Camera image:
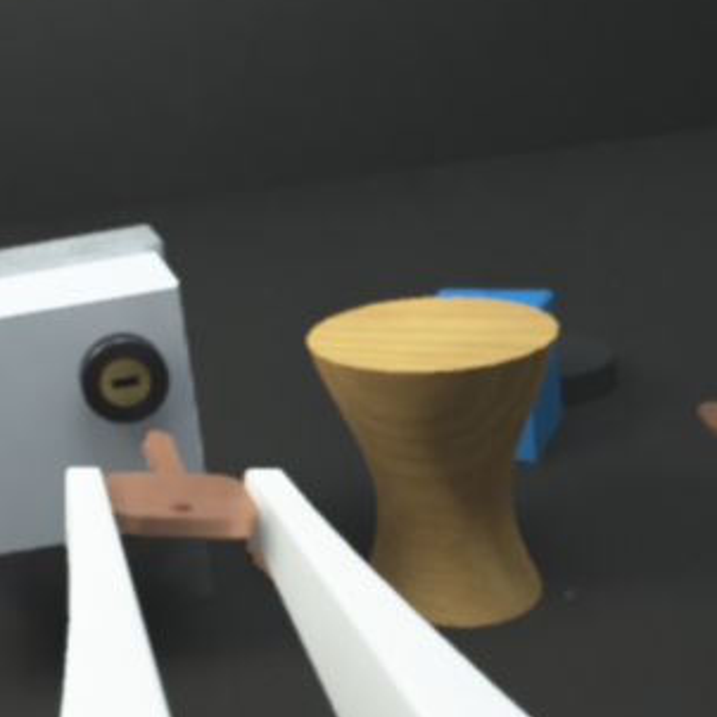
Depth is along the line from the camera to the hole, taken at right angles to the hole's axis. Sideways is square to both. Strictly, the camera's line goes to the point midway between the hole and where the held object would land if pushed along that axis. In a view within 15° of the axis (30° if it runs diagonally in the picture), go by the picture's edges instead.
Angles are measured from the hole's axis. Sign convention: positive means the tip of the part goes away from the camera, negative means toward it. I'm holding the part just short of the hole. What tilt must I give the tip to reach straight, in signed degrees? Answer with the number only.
-8
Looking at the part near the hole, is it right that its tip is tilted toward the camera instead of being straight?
No
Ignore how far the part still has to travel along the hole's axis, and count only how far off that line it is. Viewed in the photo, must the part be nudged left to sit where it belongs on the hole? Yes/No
Yes
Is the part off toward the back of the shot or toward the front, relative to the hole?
Toward the back
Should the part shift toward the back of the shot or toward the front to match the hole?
Toward the front
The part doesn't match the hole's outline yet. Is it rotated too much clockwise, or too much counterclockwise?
It's rotated too much clockwise.
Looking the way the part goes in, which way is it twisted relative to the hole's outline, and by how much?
Clockwise, 11°
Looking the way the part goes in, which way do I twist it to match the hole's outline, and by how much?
Counterclockwise, 11°
